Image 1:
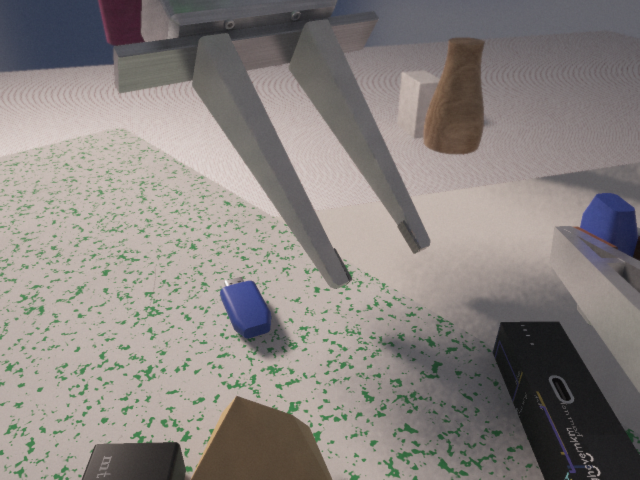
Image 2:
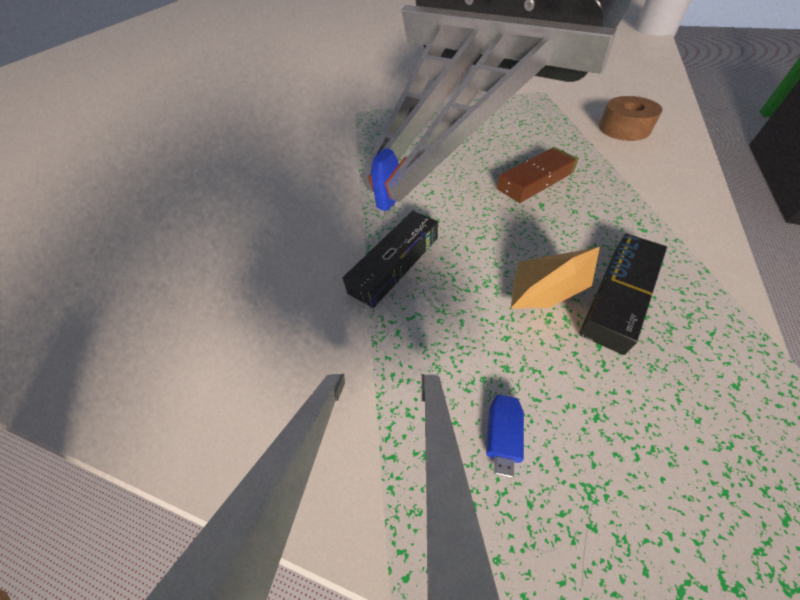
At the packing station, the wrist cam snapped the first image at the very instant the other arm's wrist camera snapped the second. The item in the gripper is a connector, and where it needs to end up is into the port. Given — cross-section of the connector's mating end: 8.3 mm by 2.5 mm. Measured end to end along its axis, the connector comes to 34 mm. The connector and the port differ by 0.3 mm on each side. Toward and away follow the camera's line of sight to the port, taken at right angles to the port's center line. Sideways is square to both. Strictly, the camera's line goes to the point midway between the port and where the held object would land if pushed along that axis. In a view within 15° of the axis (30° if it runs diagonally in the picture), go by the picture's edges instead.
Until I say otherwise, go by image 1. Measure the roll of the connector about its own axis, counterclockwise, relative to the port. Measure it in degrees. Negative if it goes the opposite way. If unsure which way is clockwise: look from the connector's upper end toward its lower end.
0
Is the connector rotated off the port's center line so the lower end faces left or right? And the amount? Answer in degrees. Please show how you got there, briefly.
Lower end at [586, 316]
30 mm back along its center line: [611, 216]
If it were straight, that would be at [624, 220]
The difference has a component of 13.6 px left
At about 4.81 px/mm, that's 13.6 / 4.81 = 2.8 mm
Its upper end leans asin(2.8 / 30) = 5° that way, so its lower end points right
Answer: Right, 5°
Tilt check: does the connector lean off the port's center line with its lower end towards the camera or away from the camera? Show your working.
Lower end at [586, 316]
30 mm back along its center line: [611, 216]
If it were straight, that would be at [624, 220]
The difference has a component of 1.6 px away from the camera
At about 1.9 px/mm, that's 1.6 / 1.9 = 0.8 mm
Its upper end leans asin(0.8 / 30) = 2° that way, so its lower end points towards the camera
Answer: Towards
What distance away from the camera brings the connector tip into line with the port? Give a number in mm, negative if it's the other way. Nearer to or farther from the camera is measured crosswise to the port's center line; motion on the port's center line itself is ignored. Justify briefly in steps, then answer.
Image 1: lower end at [586, 316], port at [561, 389]
Image 2: lower end at [389, 211], port at [389, 253]
Let g be the gap along the axis, d the offset away from image 1's camera, and s the offset to the right in image 1
s ≈ -0.7 mm
In image 1 it looks 20.4 mm out along the axis: 0.72 g + 0.69 d = 20.4
In image 2 it looks 3.0 mm across the axis (right is positive): -0.98 d - 0.21 s = 3.0
Solving: g = 31.1 mm, d = -2.9 mm
Answer: 2.9
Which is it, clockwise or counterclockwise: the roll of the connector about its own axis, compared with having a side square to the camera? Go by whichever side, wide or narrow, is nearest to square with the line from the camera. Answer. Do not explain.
Counterclockwise
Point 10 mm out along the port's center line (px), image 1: [570, 366]
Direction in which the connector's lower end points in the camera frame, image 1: [0.06, 0.88, 0.48]
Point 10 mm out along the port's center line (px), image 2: [387, 241]
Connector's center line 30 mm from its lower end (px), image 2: [384, 162]
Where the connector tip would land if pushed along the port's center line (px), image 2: [394, 253]
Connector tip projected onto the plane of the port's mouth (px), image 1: [556, 394]
